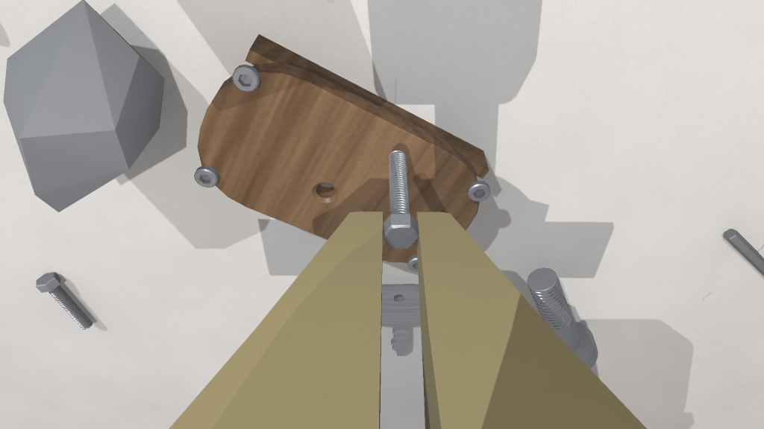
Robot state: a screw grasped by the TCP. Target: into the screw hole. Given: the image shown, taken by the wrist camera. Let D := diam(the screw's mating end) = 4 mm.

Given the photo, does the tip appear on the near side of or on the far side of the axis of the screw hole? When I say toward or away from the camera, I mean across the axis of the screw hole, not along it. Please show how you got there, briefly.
Tip at (397, 156), screw hole at (325, 192)
Gap along the axis ≈ 8.6 mm
Pushed straight in, it lands at (397, 137)
Its miss has a component of 61.2 px to the near side
Scale that way ≈ 3.3 px/mm
Offset = 61.2 / 3.3 = 18.5 mm
Answer: Near side

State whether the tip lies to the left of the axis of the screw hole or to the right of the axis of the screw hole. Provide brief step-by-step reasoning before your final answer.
Tip at (397, 156), screw hole at (325, 192)
Gap along the axis ≈ 8.6 mm
Pushed straight in, it lands at (397, 137)
Its miss has a component of 67.0 px right
Scale that way ≈ 3.98 px/mm
Offset = 67.0 / 3.98 = 16.8 mm
Answer: Right

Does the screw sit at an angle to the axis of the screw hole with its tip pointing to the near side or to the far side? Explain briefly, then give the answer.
Tip at (397, 156)
20 mm back along its center line: (399, 216)
If it were straight, that would be at (398, 212)
The difference has a component of 4.1 px to the far side
At about 3.96 px/mm, that's 4.1 / 3.96 = 1.0 mm
Its back end leans asin(1.0 / 20) = 3° that way, so its tip points to the near side
Answer: Near side
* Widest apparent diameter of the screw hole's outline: 19 px
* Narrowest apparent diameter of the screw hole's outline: 15 px
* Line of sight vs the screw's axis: 36 deg
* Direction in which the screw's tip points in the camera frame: [-0.01, -0.67, 0.74]
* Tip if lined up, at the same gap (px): (321, 213)
